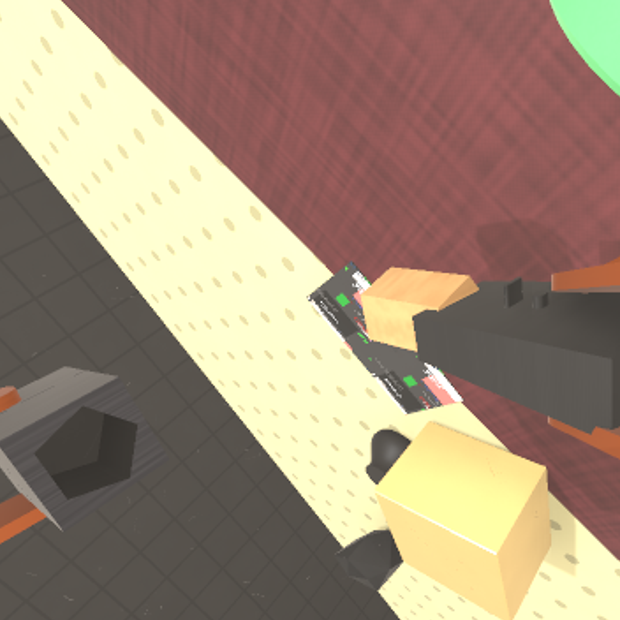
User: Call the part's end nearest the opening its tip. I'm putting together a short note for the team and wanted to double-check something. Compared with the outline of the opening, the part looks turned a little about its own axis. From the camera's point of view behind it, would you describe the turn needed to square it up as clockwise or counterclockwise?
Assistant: Counterclockwise

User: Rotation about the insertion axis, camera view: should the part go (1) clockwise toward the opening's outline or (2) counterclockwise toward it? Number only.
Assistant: 2

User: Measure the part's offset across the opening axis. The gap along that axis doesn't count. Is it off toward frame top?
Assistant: Yes

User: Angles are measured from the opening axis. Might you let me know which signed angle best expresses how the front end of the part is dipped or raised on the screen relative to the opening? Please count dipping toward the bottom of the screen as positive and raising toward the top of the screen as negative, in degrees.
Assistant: -8°

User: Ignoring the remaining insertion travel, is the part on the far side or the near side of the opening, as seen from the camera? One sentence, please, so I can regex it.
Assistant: It is on the far side.
